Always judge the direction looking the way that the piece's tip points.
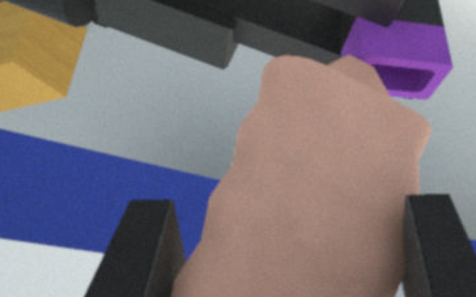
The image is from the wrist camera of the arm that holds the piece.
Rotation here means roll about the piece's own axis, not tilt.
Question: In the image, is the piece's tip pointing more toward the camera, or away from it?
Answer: away
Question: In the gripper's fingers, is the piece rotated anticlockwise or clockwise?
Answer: clockwise
